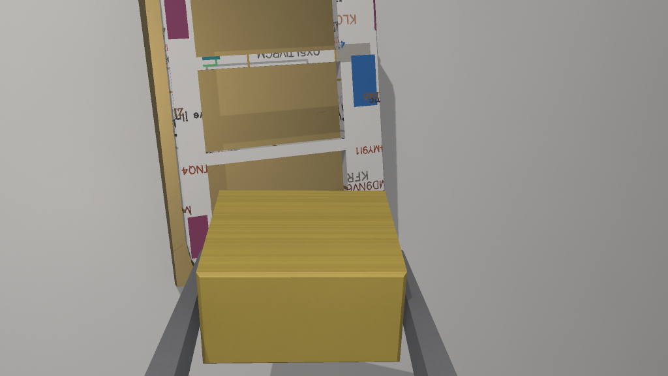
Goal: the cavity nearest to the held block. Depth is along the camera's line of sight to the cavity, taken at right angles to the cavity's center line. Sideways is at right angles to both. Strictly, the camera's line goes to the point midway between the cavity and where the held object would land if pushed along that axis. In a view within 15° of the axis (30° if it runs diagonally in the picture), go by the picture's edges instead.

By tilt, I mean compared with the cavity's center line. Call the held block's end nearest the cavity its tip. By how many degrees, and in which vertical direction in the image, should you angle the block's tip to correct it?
23° down
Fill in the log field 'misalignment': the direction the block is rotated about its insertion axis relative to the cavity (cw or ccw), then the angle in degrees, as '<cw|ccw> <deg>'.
cw 2
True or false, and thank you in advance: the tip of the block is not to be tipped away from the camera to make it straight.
True
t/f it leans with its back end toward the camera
true
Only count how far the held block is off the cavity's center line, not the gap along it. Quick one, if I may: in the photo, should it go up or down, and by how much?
Up, 5 mm
